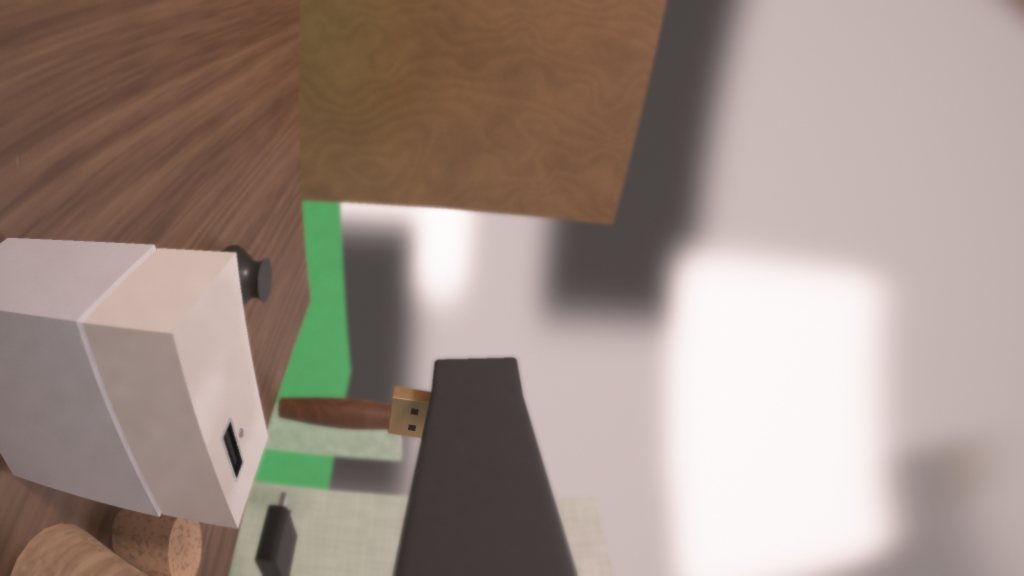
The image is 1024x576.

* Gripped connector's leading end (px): [390, 410]
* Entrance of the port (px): [233, 450]
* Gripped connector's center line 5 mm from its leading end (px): [411, 413]
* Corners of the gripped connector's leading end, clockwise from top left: [393, 385], [389, 421], [387, 434], [391, 397]
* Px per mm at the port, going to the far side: 1.7
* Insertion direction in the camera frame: [-0.99, -0.07, -0.15]
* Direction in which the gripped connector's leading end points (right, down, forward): [-0.97, -0.17, -0.18]
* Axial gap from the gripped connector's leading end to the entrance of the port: 30.8 mm
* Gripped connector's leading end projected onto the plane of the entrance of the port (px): [267, 399]
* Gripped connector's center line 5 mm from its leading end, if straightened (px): [411, 411]
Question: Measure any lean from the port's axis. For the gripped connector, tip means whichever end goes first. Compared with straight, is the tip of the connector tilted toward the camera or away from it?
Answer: The tip is tilted 3.5° toward the camera.
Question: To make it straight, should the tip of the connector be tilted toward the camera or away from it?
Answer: The tip should be tilted 3.5° away from the camera.
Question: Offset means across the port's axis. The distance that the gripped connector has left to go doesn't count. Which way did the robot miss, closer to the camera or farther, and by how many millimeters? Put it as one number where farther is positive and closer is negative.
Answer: +21.4 mm
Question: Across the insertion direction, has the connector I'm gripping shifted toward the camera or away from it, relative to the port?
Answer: It has shifted away from the camera.
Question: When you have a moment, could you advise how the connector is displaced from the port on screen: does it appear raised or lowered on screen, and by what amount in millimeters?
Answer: Raised, 12.3 mm
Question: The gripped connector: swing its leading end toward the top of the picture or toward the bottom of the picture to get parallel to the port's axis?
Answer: Down
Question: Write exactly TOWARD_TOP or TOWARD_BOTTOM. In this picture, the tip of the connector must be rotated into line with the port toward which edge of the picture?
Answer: TOWARD_BOTTOM
